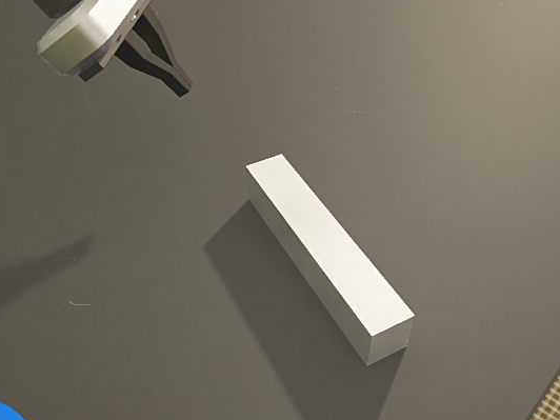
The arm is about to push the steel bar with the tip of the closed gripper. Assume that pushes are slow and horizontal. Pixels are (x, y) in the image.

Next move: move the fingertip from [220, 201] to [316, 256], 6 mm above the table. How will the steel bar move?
It slides, and turns clockwise by about 15° (seen from above).
